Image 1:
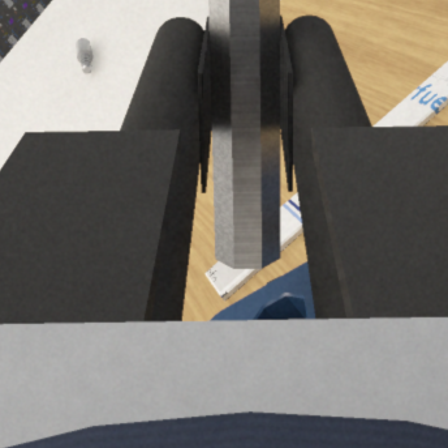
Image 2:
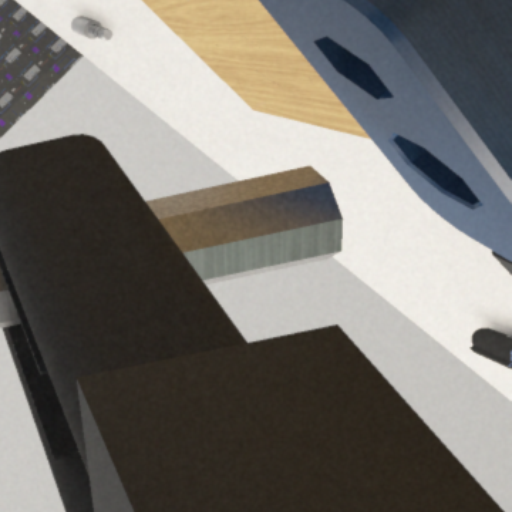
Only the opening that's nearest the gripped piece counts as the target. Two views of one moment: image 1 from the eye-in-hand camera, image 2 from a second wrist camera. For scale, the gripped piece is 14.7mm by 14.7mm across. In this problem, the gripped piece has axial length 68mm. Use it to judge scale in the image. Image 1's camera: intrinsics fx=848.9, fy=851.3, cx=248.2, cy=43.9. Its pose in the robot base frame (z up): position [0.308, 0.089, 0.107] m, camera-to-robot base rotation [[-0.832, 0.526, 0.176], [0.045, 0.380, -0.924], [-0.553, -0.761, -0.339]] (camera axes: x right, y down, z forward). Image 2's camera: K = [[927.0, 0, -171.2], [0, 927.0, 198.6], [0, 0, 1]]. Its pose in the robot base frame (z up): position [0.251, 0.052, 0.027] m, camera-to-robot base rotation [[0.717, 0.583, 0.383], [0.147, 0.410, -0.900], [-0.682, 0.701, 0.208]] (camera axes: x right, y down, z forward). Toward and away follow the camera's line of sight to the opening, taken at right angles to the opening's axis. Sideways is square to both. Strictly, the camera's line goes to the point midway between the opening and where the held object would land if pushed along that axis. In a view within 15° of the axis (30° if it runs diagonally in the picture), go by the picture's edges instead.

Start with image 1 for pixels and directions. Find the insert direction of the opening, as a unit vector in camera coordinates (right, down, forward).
[0.55, 0.76, 0.34]

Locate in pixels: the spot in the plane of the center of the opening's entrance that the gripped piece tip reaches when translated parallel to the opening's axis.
(284, 297)

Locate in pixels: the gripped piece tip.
(247, 252)

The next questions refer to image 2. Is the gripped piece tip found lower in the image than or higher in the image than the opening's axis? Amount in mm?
Higher, 6.6 mm

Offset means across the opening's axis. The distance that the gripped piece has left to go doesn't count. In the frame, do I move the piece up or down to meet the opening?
down

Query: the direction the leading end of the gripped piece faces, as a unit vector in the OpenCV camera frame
[0.97, -0.22, -0.07]

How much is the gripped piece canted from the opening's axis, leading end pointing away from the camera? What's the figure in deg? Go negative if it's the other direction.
20

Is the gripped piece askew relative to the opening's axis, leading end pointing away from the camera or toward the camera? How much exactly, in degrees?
Away, 20°

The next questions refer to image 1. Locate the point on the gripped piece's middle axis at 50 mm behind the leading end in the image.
(244, 40)

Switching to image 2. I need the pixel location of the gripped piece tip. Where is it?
(318, 212)

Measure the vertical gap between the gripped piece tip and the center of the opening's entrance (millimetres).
15.4 mm

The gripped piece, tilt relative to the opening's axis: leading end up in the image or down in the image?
Down

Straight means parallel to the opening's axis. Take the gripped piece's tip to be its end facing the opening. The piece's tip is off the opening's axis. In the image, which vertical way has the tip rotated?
Down

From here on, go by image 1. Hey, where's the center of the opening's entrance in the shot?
(276, 321)

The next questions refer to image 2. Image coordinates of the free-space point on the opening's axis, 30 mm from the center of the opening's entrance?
(281, 302)

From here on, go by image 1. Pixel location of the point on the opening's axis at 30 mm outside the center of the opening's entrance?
(201, 231)

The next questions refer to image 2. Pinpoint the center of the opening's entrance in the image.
(433, 171)

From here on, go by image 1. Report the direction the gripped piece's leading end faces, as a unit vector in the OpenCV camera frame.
[0.01, 0.96, 0.27]

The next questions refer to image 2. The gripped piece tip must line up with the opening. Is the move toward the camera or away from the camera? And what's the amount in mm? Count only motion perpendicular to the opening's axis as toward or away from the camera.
Toward, 2.8 mm

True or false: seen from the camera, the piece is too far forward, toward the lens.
False

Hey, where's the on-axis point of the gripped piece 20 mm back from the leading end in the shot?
(196, 238)

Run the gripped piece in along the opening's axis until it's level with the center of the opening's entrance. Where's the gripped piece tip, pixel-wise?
(395, 145)
